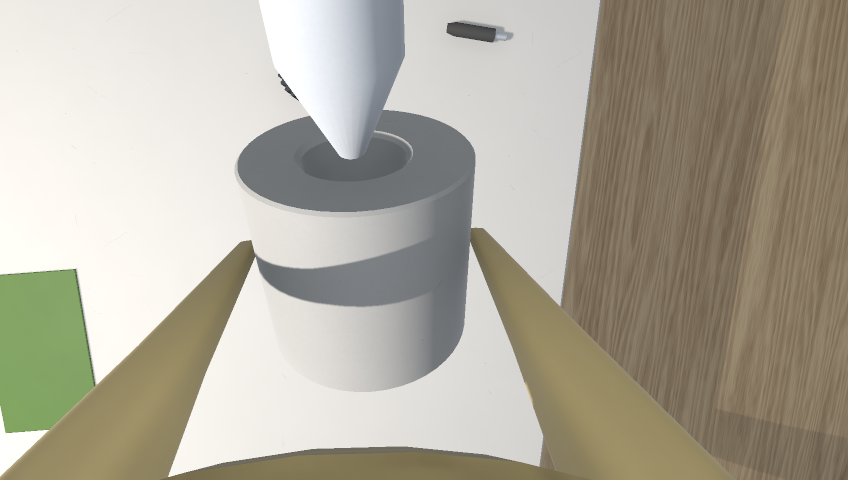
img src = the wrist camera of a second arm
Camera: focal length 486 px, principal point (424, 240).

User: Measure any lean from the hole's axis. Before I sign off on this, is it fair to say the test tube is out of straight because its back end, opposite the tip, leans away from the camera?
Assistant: No
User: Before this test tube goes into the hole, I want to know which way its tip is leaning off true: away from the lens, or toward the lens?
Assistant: Away from the lens
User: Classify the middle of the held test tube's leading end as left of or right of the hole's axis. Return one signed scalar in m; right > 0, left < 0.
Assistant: -0.0005
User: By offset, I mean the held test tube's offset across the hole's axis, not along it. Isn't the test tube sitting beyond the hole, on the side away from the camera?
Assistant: No
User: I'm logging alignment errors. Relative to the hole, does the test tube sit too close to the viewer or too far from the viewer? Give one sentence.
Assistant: It sits too close to the viewer.
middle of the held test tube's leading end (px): (351, 150)
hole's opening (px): (354, 153)
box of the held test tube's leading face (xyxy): [338, 142, 365, 159]
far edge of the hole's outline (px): (352, 132)
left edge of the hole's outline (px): (299, 156)
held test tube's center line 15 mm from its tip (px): (344, 91)
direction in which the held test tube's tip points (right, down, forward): [0.00, 0.69, 0.72]
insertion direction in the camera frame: [0.00, 0.81, 0.58]
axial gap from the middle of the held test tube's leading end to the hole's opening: 0.0045 m
